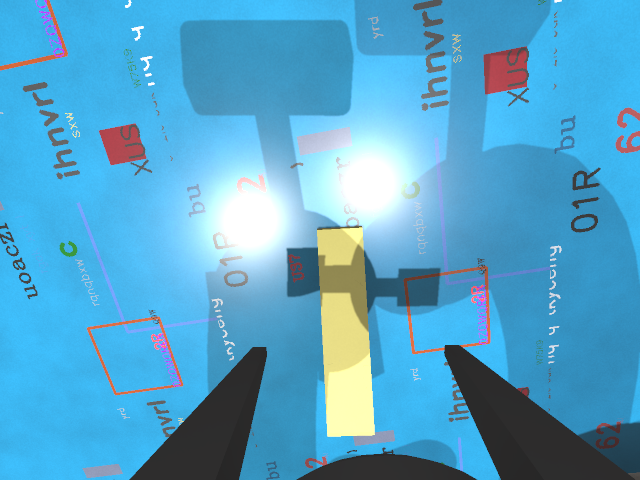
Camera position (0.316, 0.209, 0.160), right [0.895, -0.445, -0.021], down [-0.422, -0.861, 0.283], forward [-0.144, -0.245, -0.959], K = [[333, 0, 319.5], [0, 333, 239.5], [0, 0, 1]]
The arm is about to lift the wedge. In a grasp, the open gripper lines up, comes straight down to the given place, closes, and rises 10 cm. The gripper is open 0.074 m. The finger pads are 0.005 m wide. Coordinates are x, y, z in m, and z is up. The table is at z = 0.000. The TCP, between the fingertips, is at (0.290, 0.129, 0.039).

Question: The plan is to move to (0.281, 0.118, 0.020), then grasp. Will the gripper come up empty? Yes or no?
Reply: No
